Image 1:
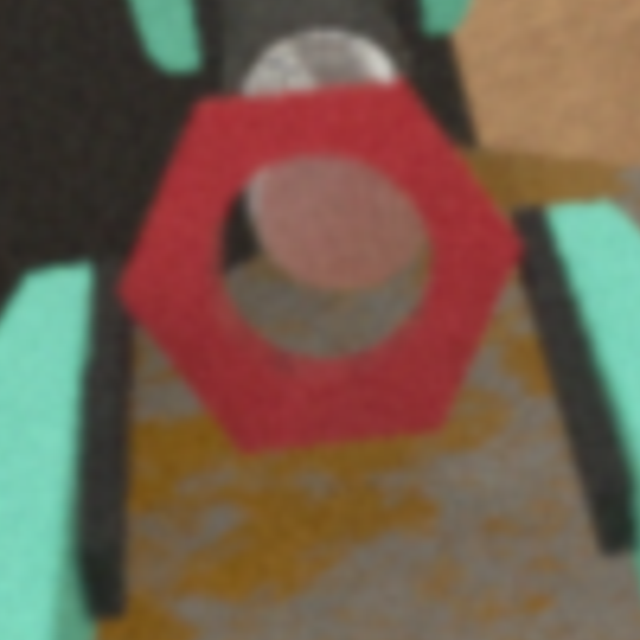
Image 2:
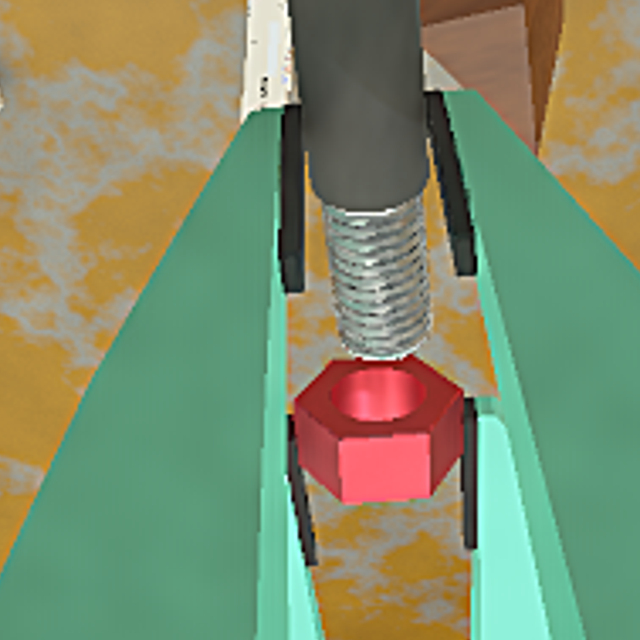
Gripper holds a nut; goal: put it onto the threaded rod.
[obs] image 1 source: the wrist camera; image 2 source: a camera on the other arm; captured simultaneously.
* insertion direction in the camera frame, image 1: [-0.12, -0.38, 0.92]
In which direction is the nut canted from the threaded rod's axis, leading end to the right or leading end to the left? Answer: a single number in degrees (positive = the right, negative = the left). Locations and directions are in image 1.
2
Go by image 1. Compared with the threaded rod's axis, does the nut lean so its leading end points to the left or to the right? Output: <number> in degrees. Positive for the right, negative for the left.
2
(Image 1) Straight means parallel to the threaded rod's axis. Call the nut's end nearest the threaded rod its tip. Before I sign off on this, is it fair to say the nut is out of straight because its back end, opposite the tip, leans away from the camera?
No
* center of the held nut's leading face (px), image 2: (377, 393)
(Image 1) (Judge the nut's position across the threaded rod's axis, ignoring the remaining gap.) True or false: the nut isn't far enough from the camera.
True
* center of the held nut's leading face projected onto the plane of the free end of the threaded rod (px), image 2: (371, 335)
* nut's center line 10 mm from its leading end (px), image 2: (380, 456)
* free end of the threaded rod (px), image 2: (385, 330)
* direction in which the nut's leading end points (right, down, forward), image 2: [-0.01, -0.91, -0.41]
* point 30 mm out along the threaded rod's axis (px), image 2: (401, 483)
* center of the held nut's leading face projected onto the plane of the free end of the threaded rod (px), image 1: (315, 199)
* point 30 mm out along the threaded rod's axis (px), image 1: (382, 377)
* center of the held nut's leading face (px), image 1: (325, 252)
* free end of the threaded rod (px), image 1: (345, 206)
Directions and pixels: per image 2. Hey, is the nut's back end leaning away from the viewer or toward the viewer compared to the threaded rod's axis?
toward
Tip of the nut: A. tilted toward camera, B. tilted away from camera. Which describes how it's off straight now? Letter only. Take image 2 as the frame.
B
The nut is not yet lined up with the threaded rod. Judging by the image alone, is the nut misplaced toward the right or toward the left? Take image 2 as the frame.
Toward the left
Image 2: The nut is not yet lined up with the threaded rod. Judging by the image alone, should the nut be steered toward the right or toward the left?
Toward the right
